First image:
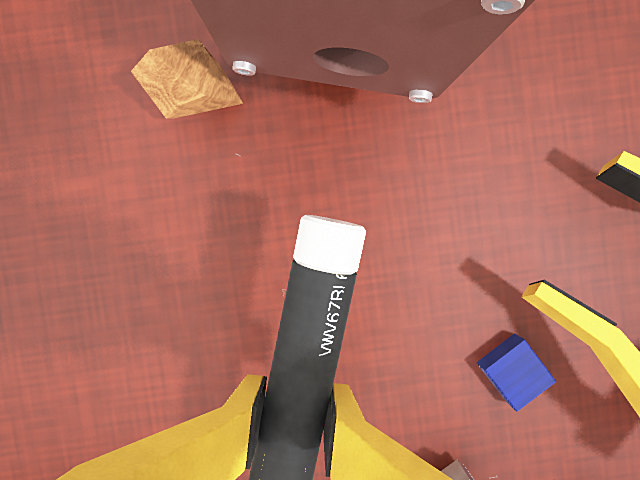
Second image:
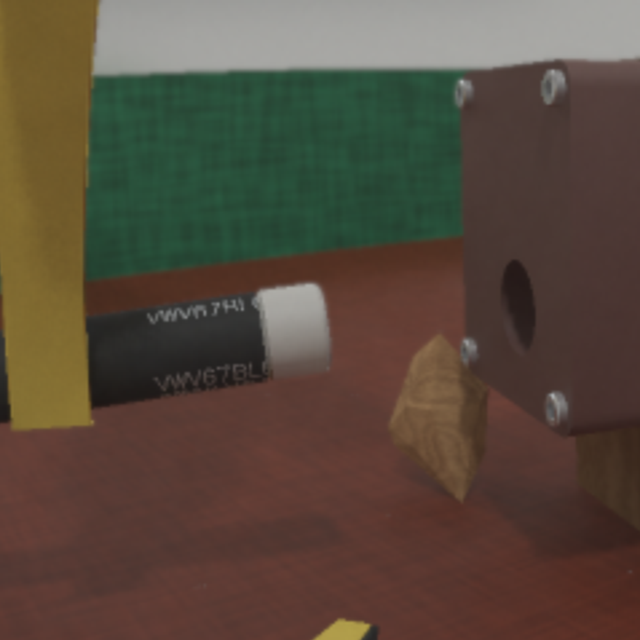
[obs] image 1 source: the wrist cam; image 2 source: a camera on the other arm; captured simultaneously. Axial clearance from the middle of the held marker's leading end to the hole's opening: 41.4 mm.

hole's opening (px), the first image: (350,62)
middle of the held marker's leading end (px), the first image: (334,220)
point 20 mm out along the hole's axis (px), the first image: (339,139)
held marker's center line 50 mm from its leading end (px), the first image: (297,398)
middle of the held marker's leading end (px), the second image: (324,327)
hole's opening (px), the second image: (517,307)
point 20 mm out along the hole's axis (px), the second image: (425,315)
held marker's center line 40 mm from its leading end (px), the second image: (123,357)
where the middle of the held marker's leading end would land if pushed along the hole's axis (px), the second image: (520,309)
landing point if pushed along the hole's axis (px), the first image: (358,64)

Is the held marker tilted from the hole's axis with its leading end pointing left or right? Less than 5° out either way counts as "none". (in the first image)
none

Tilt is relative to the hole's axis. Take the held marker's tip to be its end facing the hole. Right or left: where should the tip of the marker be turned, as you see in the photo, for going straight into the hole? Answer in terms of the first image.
left

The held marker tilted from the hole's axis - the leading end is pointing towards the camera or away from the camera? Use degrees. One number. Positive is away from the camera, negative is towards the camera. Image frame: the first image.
-3

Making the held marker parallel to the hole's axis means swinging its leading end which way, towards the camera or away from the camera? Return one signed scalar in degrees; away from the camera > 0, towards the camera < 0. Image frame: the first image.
3
